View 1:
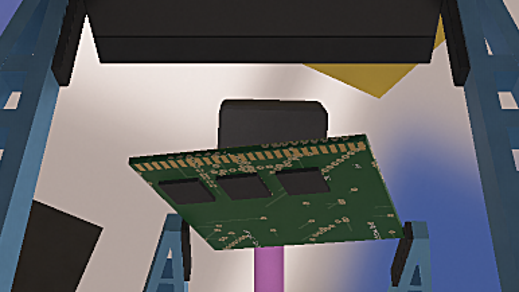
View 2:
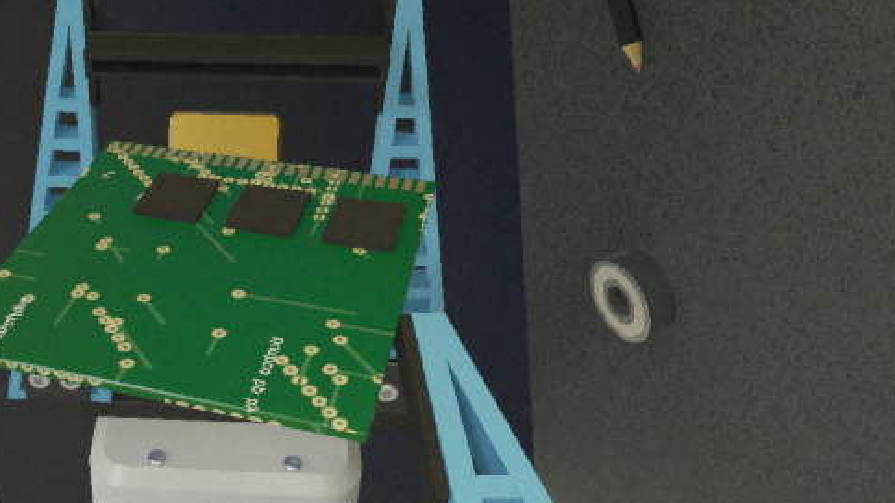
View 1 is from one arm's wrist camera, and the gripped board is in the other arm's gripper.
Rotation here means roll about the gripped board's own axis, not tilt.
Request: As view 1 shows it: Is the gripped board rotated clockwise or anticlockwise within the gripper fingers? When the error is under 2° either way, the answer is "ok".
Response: ok
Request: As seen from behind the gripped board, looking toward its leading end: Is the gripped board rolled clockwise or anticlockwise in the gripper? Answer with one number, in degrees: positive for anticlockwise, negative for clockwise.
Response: +1
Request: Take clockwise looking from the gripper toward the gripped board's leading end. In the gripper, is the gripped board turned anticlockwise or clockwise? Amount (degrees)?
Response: Anticlockwise, 1°
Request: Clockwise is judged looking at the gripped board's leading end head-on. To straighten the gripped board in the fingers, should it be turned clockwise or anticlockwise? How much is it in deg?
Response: Anticlockwise, 1°
